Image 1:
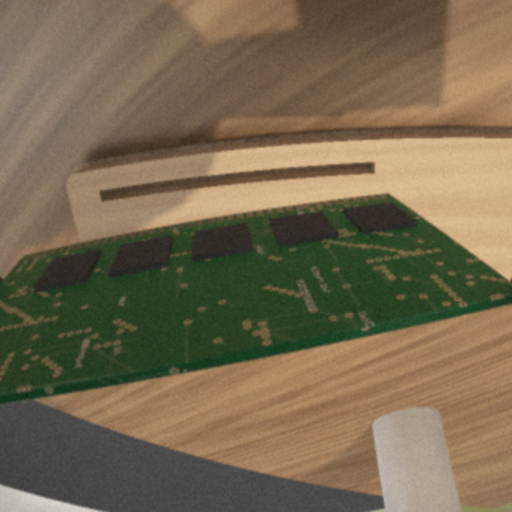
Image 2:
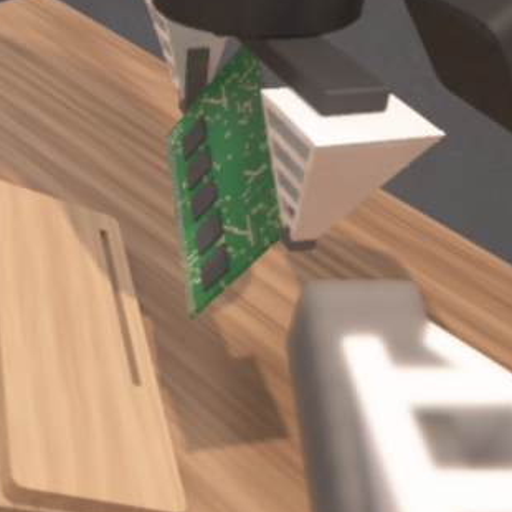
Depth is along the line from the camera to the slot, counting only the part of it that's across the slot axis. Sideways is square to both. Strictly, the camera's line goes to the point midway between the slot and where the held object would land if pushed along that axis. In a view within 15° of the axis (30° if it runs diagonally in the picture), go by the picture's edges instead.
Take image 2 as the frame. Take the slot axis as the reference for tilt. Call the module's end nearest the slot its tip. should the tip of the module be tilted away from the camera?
no

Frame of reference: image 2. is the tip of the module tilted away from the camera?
yes

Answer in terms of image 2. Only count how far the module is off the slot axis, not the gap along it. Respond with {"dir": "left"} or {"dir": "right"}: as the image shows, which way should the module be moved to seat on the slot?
{"dir": "left"}

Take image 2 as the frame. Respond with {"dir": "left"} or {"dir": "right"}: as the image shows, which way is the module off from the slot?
{"dir": "right"}

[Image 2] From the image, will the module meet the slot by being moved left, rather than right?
Yes

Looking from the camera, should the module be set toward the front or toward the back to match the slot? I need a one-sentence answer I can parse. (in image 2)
It should be set toward the front.

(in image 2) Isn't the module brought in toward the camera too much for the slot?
No

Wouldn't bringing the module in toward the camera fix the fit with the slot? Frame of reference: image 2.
Yes

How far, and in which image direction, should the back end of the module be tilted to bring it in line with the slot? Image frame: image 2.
7° to the left

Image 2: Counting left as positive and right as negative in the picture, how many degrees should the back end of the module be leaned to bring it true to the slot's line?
7°

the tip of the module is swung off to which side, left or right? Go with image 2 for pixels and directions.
left
